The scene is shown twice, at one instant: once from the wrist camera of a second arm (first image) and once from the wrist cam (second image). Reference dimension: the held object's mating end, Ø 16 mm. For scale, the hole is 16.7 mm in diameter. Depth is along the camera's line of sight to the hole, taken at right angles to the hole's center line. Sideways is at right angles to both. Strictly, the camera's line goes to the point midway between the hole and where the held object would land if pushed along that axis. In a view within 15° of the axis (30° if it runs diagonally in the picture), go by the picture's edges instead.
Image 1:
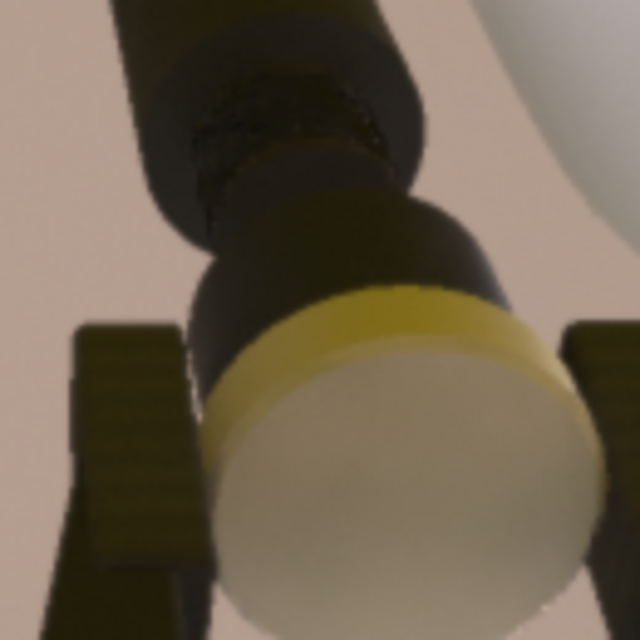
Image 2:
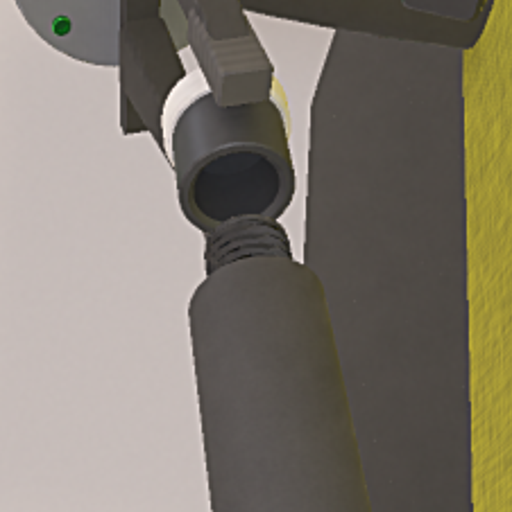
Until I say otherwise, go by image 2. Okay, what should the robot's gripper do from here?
It's lined up and straight, so guide it straight in.

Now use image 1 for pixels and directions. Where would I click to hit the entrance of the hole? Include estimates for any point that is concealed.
x=342, y=324

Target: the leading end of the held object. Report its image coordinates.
x=311, y=230

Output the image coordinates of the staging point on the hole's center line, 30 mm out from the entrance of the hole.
x=284, y=147

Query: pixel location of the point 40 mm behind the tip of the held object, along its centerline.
x=247, y=34

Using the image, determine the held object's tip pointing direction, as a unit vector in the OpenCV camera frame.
[0.01, 0.48, -0.88]

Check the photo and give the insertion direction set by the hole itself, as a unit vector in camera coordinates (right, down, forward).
[0.01, 0.48, -0.88]

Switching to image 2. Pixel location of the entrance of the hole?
x=237, y=192

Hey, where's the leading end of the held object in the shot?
x=245, y=245

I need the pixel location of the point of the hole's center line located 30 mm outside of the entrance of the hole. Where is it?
x=255, y=304

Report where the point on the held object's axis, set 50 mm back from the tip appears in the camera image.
x=281, y=461

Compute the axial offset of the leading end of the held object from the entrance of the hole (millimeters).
15 mm

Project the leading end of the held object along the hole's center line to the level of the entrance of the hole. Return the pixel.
x=237, y=192

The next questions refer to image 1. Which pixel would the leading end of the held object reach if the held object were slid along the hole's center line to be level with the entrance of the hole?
x=342, y=324

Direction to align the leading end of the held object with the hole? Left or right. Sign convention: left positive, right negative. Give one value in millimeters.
0
